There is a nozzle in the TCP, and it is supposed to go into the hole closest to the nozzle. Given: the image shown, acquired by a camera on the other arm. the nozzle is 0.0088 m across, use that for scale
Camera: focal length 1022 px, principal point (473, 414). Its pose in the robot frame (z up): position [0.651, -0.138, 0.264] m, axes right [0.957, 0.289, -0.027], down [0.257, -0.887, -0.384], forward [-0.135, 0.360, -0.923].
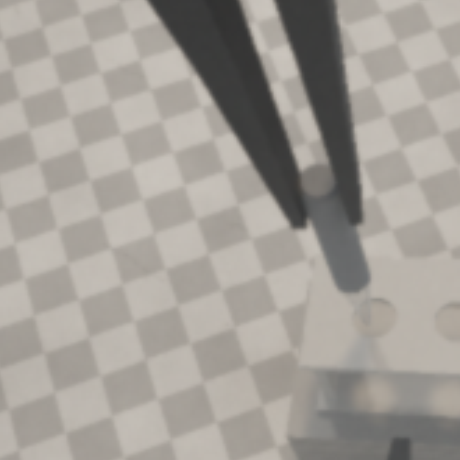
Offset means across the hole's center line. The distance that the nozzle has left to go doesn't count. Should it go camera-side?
No.
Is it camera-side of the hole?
Yes.
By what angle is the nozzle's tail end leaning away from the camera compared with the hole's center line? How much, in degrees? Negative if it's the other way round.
-6
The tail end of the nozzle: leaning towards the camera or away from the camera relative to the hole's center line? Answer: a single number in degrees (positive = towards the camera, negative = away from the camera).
6
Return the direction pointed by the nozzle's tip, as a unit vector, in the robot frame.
[-0.03, 0.10, -0.99]
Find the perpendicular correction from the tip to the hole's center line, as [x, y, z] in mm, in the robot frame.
[0.9, 2.5, 0.0]
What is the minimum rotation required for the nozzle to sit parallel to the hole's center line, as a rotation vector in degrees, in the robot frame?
[-6, -2, 0]
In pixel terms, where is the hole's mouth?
(374, 317)
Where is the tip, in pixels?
(367, 322)
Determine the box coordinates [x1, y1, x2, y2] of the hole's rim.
[352, 298, 397, 337]
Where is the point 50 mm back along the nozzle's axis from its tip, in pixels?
(337, 235)
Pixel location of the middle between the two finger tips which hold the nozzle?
(328, 209)
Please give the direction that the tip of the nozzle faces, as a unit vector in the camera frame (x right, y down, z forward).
[0.03, 0.29, 0.96]
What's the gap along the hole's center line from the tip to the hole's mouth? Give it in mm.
1 mm
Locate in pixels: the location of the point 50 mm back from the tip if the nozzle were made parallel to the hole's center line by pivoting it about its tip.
(339, 213)
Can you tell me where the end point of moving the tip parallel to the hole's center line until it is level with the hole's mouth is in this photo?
(368, 325)
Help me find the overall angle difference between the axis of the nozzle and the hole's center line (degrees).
6°
